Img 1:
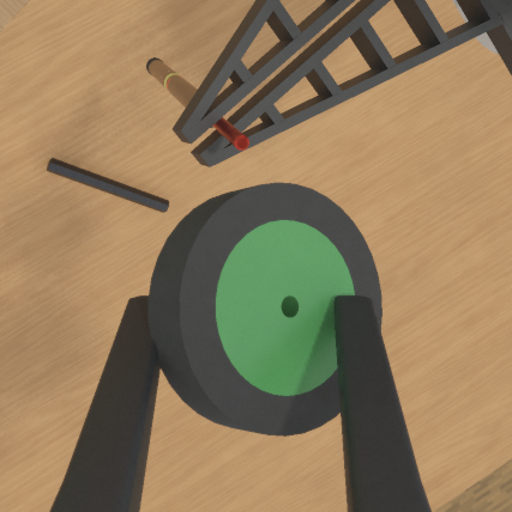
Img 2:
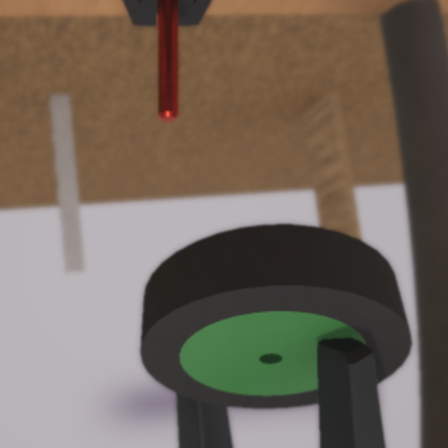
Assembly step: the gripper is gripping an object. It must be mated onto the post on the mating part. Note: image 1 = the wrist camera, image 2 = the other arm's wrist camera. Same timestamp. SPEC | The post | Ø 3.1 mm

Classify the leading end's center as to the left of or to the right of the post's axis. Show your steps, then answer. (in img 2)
Leading end at (265,299), post at (168,118)
Gap along the axis ≈ 25.2 mm
Pushed straight on, it lands at (261,155)
Its miss has a component of 91.8 px to the right
Scale that way ≈ 6.29 px/mm
Offset = 91.8 / 6.29 = 14.6 mm
=> Right

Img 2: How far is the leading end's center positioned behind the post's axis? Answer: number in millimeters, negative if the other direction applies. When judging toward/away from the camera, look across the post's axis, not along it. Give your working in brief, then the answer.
Img 2: leading end at (265,299), post at (168,118)
Img 1: leading end at (252,307), post at (242,143)
Let g be the gap along the axis, d the offset away from img 2's camera, and s the offset to the right in img 2
s ≈ 14.6 mm
In img 2 it looks 30.2 mm out along the axis: 0.94 g + 0.35 d - 0.03 s = 30.2
In img 1 it looks 20.7 mm across the axis (down is positive): 1.0 d + 0.05 s = 20.7
Solving: g = 25.2 mm, d = 20.0 mm
=> +20.0

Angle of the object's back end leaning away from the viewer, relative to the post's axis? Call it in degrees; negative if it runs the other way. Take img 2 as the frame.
-30
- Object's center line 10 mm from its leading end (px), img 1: (286,306)
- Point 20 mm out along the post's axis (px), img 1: (267,165)
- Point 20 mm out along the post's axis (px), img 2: (169,256)
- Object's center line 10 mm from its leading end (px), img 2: (270,352)
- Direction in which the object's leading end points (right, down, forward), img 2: [0.05, -0.80, 0.60]
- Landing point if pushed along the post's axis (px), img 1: (223,260)

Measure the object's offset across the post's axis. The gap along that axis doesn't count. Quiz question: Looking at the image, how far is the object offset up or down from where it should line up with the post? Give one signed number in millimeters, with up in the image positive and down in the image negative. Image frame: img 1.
-24.4 mm

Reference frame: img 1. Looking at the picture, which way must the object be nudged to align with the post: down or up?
Up
